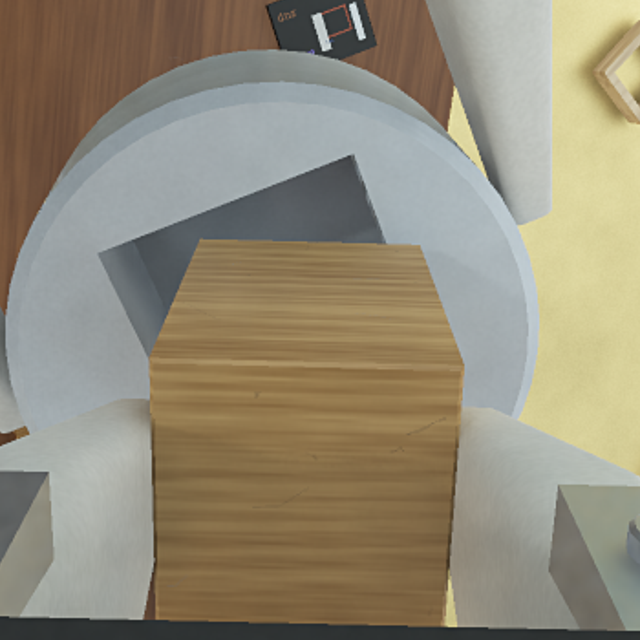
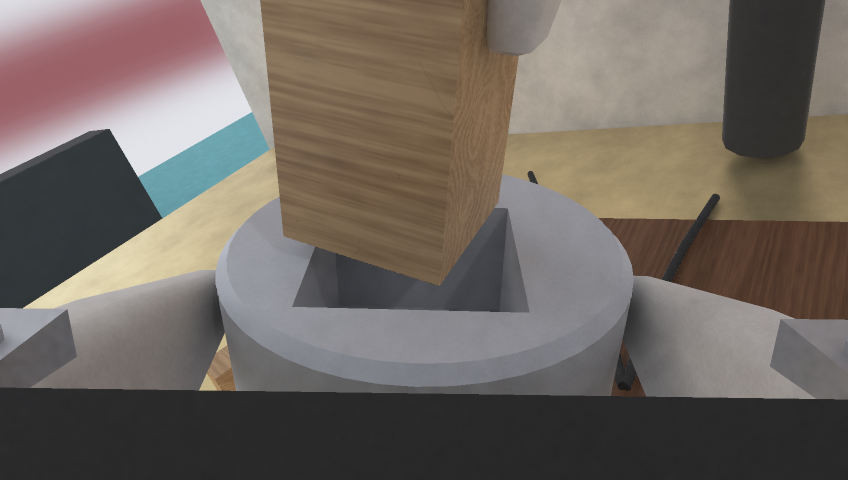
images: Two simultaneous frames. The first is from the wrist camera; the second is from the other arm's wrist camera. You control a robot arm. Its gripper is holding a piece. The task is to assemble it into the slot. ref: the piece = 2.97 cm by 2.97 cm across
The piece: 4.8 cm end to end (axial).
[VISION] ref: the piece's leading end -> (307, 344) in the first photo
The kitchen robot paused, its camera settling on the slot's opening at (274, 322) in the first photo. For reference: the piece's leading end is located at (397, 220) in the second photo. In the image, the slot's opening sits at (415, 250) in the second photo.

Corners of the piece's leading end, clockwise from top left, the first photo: (200, 238), (419, 244), (407, 444), (202, 439)
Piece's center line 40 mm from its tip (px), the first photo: (304, 469)
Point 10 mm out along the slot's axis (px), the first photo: (277, 350)
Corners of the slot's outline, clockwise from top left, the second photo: (331, 204), (507, 208), (529, 312), (291, 306)
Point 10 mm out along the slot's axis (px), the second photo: (415, 201)
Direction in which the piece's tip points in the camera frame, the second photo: [-0.05, 0.82, 0.56]
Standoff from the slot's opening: 0.47 cm
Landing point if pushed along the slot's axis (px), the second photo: (397, 242)
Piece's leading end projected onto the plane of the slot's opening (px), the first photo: (305, 331)
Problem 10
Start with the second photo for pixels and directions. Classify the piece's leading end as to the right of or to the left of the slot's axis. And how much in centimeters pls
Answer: Left, 0.33 cm
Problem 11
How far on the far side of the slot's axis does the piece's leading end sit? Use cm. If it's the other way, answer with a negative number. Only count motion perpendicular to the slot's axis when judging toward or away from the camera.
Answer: 0.32
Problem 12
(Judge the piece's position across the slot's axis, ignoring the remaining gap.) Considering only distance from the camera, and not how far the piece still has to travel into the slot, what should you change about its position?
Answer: Move it closer to the camera
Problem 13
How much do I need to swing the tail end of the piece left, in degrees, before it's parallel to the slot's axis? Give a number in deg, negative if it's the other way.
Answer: 2.3
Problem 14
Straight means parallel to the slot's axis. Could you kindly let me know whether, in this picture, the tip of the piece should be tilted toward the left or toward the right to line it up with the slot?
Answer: The tip should be tilted toward the right.
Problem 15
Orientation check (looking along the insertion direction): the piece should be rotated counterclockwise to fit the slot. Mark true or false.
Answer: True
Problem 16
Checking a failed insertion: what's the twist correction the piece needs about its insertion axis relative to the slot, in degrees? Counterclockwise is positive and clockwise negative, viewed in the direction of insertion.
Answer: 22.3°
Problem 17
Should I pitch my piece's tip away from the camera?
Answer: No.
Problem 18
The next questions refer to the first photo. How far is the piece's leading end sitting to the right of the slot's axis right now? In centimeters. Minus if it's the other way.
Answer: 0.41
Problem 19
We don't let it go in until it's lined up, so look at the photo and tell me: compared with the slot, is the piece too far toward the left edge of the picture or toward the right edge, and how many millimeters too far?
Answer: Toward the right edge, 4.1 mm
